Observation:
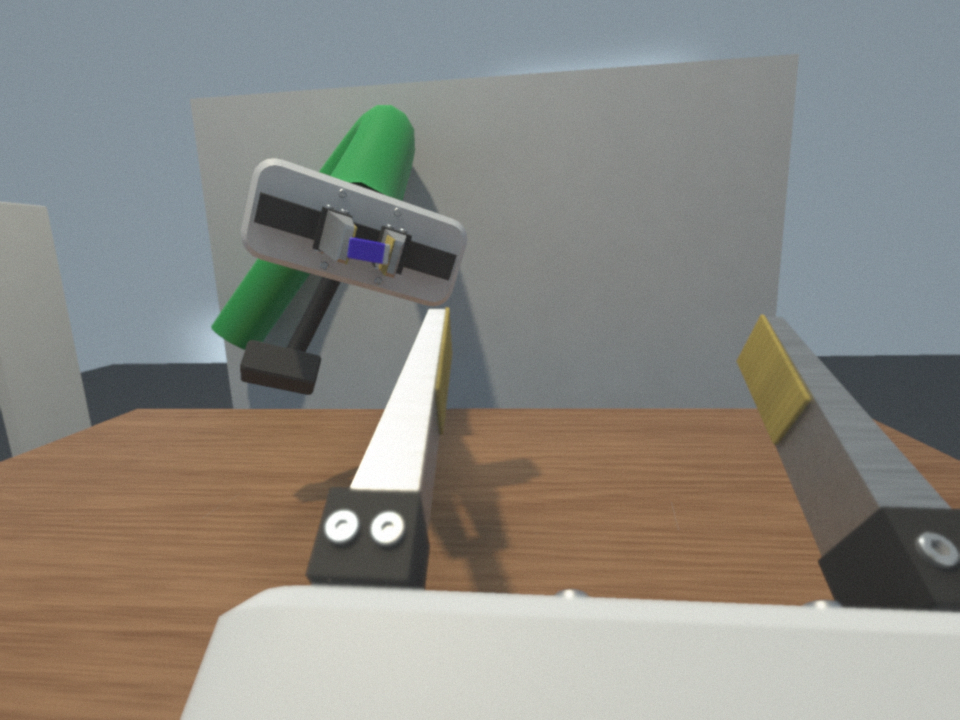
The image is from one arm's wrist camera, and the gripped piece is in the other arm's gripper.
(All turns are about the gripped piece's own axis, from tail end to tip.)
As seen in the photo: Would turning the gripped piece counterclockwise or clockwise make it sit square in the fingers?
Clockwise

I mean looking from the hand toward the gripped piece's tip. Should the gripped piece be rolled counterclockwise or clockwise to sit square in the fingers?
Counterclockwise

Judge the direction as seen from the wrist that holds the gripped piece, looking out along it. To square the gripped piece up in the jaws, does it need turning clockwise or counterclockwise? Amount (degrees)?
Counterclockwise, 7°
